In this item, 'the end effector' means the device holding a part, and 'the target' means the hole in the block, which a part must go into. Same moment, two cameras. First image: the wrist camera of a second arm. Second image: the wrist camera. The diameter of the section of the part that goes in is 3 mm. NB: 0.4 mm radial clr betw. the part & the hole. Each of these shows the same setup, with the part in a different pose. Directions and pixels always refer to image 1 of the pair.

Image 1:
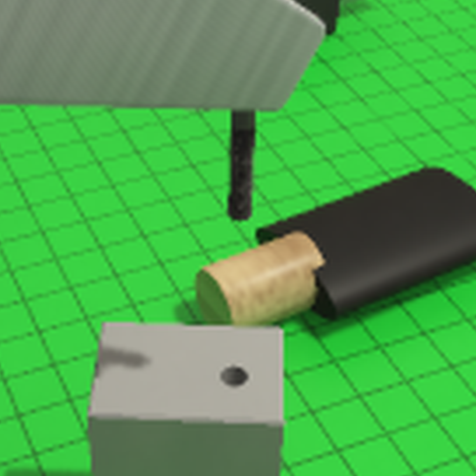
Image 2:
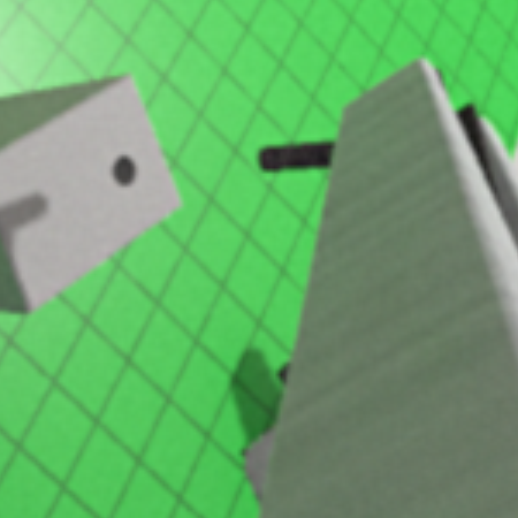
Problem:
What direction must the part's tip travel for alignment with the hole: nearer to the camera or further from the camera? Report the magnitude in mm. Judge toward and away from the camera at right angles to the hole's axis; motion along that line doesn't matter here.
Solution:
0.0 mm
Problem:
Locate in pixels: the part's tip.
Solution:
[239, 214]
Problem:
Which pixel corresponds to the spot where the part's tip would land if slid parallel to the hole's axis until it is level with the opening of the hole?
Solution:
[234, 376]
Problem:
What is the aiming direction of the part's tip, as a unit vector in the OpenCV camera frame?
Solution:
[0.01, 0.73, 0.68]
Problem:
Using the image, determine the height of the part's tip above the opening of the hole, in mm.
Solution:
28.5 mm

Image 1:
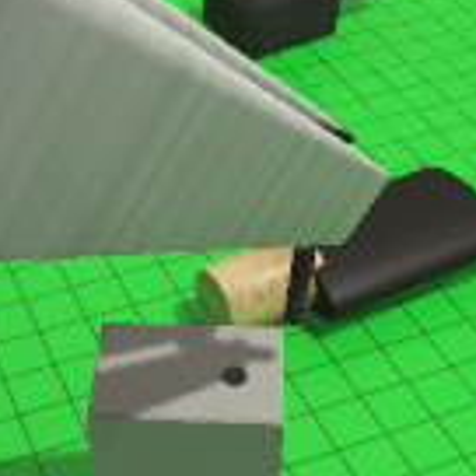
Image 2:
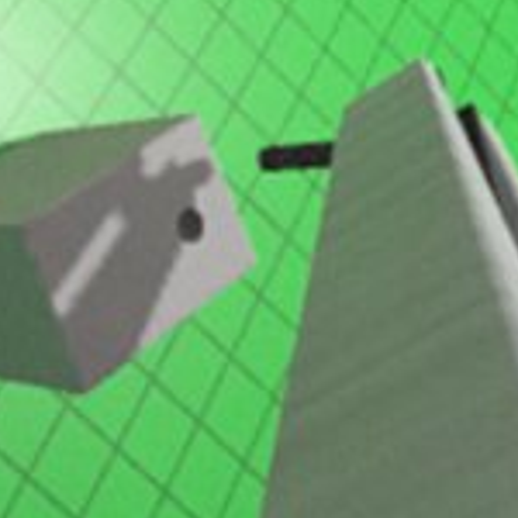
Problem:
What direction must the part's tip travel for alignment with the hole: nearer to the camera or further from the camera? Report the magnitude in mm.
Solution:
nearer, 4.0 mm
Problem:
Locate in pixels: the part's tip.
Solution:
[294, 319]
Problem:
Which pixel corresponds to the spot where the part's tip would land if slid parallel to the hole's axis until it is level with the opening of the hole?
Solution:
[290, 359]
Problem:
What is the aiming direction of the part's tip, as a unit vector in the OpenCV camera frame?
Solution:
[-0.04, 0.72, 0.69]
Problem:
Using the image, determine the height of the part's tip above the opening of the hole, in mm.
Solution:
7.7 mm

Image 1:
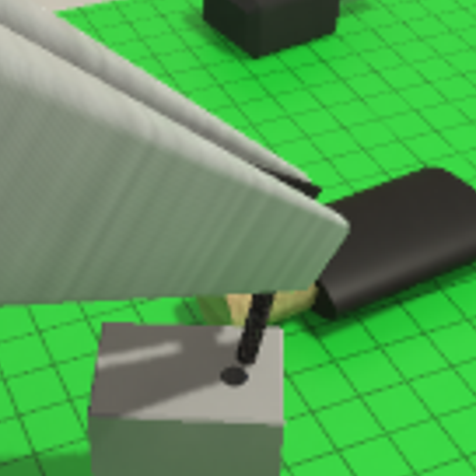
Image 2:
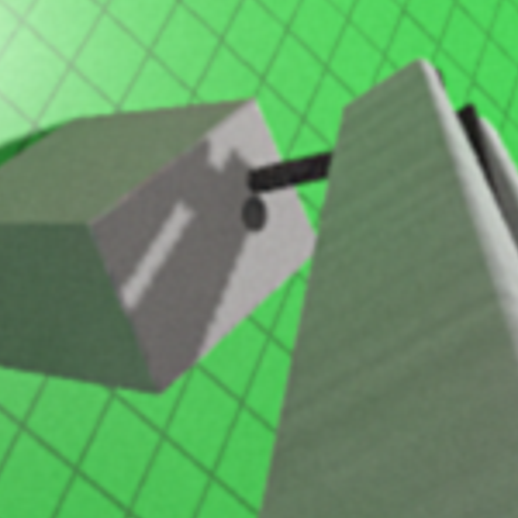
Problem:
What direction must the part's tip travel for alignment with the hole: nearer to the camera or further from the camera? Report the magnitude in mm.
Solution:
nearer, 3.1 mm
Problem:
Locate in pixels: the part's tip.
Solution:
[245, 359]
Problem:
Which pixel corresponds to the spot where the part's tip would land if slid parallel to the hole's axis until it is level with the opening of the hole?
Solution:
[245, 361]
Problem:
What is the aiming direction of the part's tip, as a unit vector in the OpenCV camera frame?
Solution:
[-0.17, 0.75, 0.64]
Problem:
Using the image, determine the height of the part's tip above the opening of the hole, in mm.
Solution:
0.4 mm

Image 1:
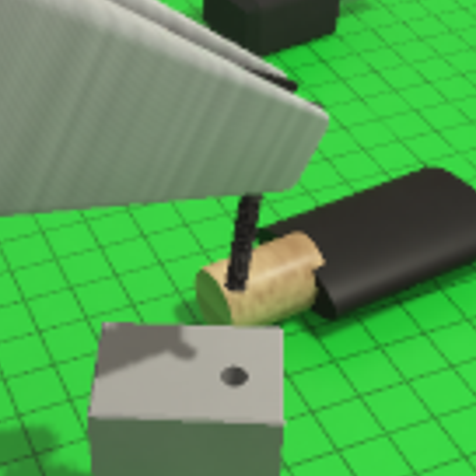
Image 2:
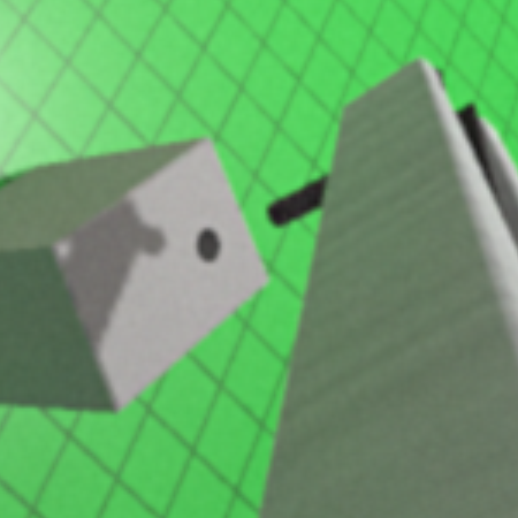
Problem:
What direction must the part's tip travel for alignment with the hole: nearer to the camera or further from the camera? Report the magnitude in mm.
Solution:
nearer, 2.9 mm
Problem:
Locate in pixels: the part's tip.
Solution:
[235, 287]
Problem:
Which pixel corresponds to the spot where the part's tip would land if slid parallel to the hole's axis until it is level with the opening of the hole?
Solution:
[232, 361]
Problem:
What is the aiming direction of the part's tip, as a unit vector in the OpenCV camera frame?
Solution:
[-0.12, 0.85, 0.51]
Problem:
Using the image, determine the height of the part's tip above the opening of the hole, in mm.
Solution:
13.9 mm

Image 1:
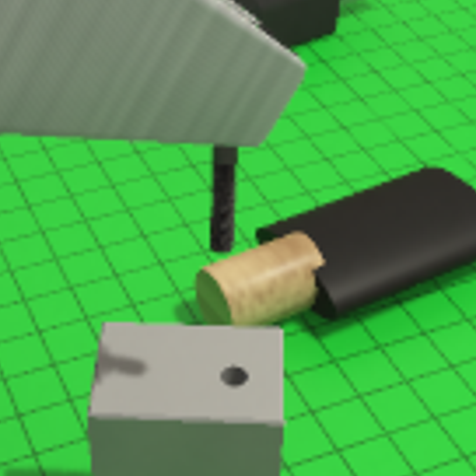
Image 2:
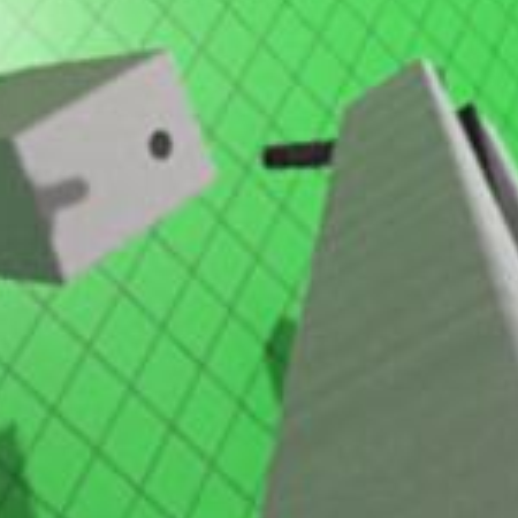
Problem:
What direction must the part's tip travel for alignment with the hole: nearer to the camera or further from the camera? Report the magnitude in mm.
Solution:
further, 1.0 mm
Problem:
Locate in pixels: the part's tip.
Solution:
[221, 247]
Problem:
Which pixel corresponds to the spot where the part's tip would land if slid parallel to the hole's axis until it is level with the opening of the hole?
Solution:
[218, 381]
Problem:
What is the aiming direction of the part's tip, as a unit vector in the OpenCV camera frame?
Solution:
[0.00, 0.75, 0.66]
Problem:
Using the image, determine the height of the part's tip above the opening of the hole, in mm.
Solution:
24.0 mm
